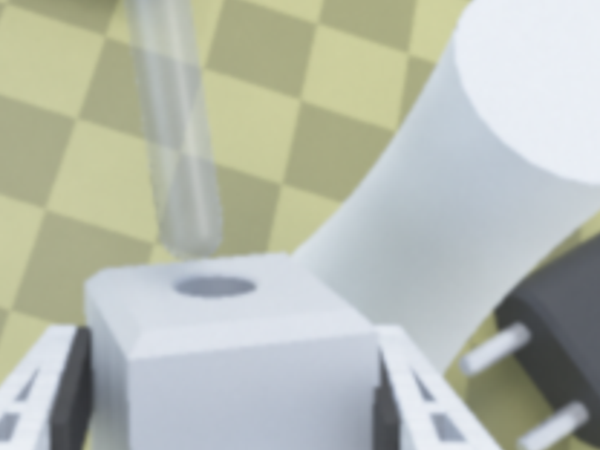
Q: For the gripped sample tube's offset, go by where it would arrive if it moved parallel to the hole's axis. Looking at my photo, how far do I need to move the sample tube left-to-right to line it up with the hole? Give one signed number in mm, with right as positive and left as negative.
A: +2.6 mm
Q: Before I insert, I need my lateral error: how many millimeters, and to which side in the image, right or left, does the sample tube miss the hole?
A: 2.6 mm, left
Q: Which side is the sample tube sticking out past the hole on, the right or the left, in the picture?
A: left
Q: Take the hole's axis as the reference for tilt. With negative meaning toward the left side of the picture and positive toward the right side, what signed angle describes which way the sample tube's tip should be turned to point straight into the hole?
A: -7°
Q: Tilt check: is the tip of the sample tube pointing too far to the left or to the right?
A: right
